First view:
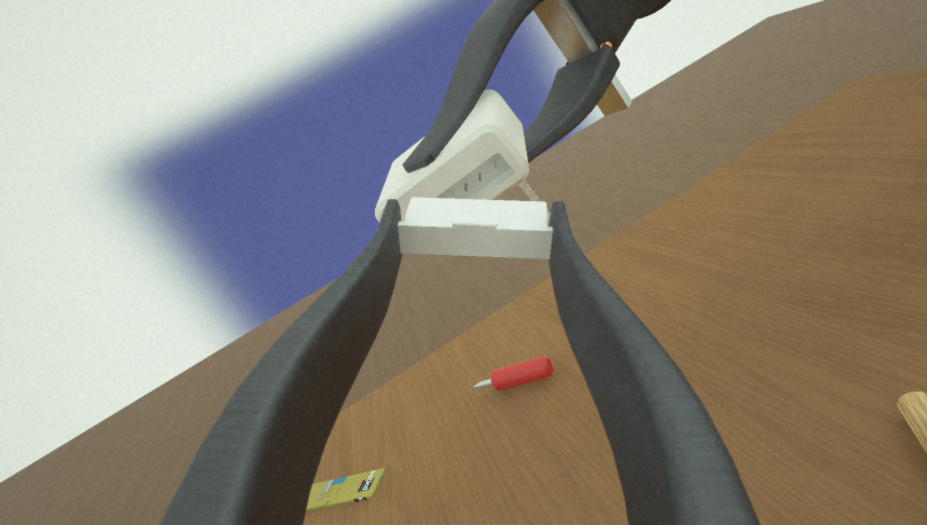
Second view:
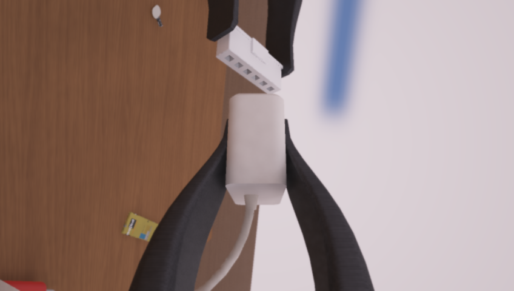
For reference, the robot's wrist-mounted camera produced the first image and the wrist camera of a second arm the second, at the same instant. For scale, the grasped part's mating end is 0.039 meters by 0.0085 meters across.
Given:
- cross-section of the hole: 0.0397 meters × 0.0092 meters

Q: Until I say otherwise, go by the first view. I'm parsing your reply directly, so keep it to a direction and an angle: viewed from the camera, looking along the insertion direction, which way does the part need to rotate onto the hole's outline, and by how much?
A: counterclockwise 38.8°
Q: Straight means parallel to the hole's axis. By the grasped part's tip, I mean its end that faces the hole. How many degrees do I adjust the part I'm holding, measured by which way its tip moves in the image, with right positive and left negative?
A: -2.4°
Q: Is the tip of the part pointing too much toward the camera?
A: Yes
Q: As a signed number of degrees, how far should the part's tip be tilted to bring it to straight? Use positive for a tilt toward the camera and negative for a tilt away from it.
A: -1.9°
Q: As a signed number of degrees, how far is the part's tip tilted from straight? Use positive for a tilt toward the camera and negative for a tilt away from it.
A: +1.9°
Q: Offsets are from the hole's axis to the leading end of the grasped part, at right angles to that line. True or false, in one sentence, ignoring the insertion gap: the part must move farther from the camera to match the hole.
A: True, it must move farther from the camera.
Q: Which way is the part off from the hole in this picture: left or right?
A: right
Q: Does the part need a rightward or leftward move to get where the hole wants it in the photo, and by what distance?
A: Leftward, 6 mm
